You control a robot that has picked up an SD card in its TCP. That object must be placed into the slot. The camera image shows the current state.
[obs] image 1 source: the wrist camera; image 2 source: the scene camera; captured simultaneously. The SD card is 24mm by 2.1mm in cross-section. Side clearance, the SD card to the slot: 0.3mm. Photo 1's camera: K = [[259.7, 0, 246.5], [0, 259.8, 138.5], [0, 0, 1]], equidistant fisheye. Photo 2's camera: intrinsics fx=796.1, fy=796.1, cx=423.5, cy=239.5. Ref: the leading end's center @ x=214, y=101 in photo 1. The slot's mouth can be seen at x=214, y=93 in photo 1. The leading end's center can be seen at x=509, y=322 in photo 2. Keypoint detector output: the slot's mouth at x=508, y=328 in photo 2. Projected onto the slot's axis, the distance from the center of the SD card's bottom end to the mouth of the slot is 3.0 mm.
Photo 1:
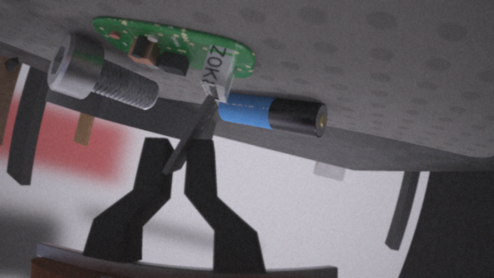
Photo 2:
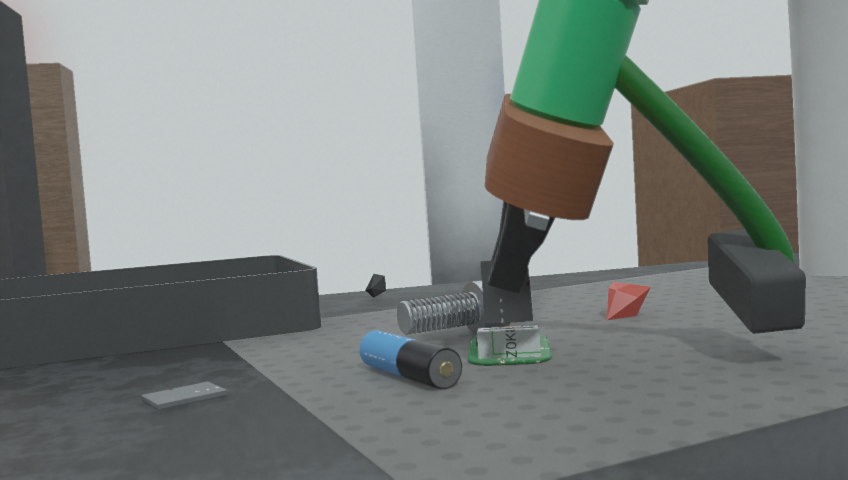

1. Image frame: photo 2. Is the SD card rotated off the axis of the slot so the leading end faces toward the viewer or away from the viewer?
Toward
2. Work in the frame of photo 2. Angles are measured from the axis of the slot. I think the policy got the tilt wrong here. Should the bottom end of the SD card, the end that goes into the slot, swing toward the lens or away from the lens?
away
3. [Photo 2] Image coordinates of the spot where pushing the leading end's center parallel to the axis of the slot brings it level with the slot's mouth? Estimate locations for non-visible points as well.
x=509, y=328
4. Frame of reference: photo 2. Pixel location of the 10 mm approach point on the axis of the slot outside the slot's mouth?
x=506, y=308
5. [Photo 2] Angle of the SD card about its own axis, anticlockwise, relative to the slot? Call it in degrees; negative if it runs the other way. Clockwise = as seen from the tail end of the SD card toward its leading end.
0
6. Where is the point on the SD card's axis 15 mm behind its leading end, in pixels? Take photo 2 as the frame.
x=506, y=292
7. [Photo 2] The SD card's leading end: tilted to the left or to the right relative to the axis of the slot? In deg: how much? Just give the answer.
Right, 1°
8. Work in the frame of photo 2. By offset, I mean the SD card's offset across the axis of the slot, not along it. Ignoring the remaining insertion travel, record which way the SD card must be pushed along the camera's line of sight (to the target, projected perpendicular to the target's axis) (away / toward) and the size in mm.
Away, 0.8 mm
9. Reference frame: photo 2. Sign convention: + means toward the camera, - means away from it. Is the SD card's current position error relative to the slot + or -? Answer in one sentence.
The error is +.
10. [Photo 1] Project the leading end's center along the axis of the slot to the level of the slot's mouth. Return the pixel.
x=216, y=93
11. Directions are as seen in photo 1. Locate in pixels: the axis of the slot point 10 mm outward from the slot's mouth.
x=207, y=117
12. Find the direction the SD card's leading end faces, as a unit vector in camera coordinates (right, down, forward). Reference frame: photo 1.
[0.52, -0.85, 0.04]
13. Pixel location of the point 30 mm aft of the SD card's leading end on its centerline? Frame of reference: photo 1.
x=174, y=166
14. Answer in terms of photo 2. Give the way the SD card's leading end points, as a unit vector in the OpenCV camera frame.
[0.06, 0.97, -0.22]
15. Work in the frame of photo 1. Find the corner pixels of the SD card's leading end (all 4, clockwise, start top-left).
x=208, y=93, x=213, y=96, x=218, y=107, x=214, y=104
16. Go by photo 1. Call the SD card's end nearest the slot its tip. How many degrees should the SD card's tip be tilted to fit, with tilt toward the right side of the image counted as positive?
-16°
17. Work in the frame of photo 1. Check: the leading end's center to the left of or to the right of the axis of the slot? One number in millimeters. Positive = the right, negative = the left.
+0.7
